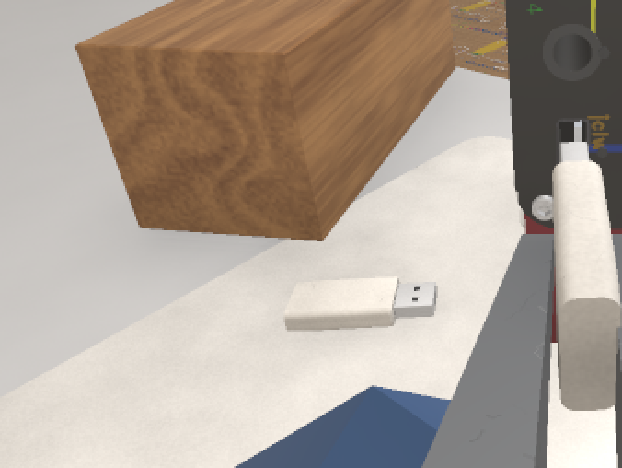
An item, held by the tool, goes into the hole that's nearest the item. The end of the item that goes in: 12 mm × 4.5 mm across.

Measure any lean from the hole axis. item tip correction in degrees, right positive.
2

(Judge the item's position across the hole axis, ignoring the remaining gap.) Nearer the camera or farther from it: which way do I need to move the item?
Farther from it.

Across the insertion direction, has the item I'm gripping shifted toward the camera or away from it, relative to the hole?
It has shifted toward the camera.

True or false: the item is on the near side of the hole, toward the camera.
True
